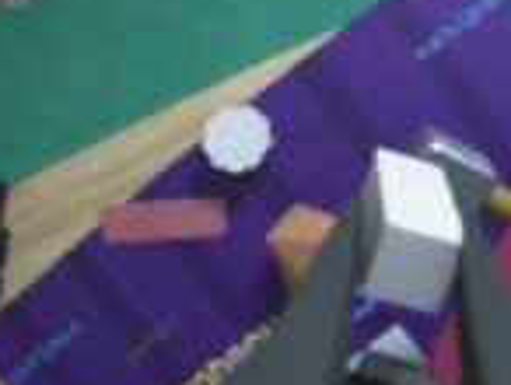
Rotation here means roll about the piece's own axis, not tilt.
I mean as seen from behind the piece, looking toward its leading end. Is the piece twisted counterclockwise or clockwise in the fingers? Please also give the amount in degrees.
clockwise, 19°
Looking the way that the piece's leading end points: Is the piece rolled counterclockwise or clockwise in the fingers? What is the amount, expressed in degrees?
clockwise, 19°
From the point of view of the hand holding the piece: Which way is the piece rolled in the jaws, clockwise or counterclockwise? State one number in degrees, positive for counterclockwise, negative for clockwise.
-19
